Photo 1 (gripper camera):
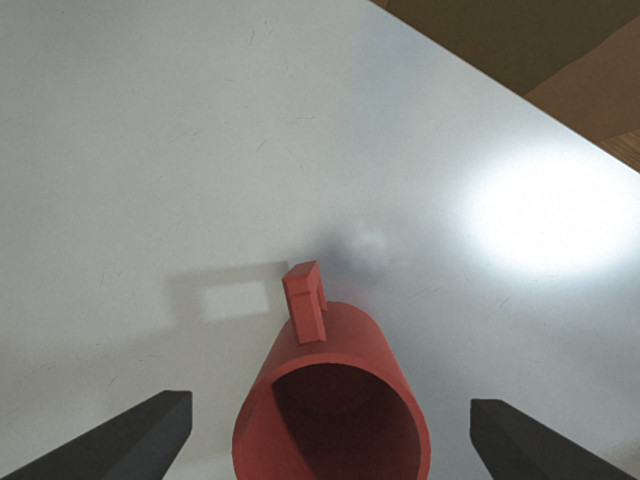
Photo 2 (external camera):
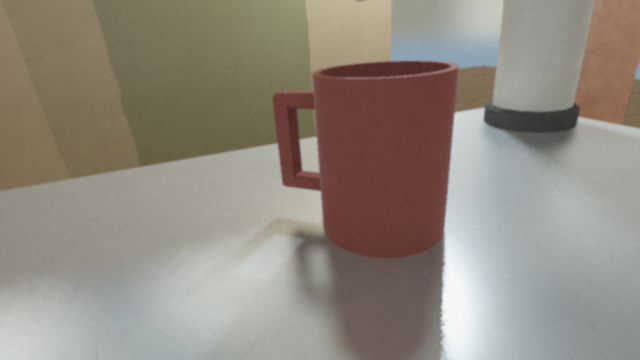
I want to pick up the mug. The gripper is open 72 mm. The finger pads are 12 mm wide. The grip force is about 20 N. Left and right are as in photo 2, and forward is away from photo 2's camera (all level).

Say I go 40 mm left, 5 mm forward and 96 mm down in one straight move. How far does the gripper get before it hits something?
All the way
